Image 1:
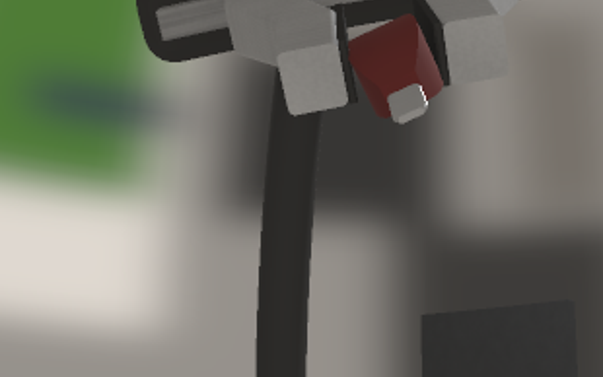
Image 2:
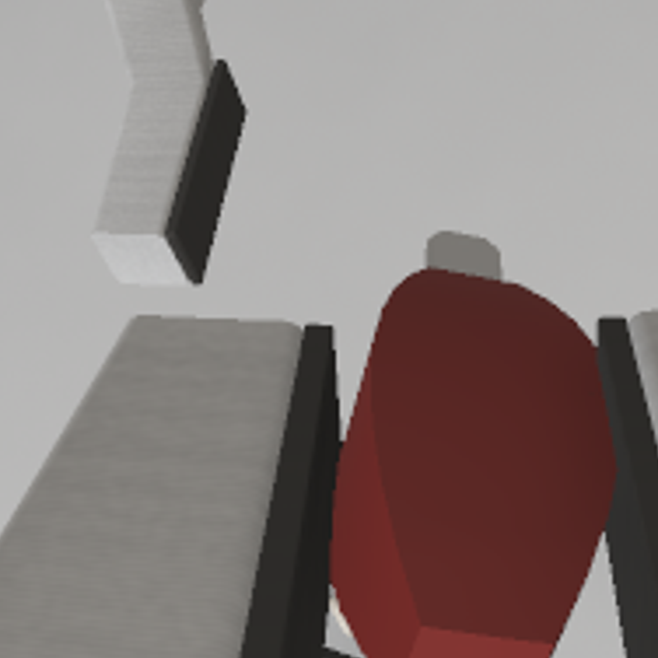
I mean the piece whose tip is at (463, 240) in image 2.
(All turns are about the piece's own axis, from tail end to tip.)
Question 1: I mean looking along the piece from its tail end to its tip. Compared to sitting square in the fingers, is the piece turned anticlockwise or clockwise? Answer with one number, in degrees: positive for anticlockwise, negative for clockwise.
-15
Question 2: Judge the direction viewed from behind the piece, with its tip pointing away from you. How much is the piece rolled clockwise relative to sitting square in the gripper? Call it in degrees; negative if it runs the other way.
15
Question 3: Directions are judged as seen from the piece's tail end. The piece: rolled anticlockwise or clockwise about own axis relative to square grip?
clockwise
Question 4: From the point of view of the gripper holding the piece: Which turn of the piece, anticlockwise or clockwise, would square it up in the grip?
anticlockwise
